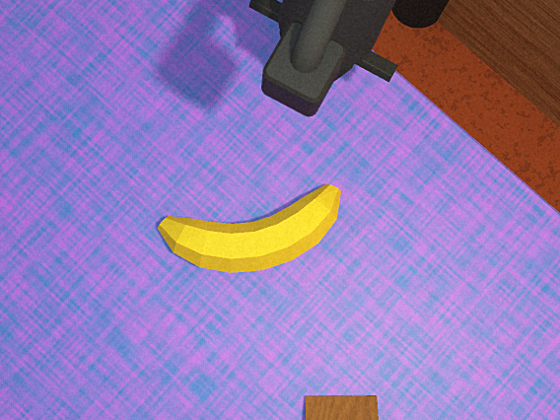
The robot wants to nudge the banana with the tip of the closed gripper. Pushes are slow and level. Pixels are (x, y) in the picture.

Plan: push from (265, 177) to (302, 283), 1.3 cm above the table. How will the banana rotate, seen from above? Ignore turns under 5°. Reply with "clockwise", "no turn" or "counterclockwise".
clockwise
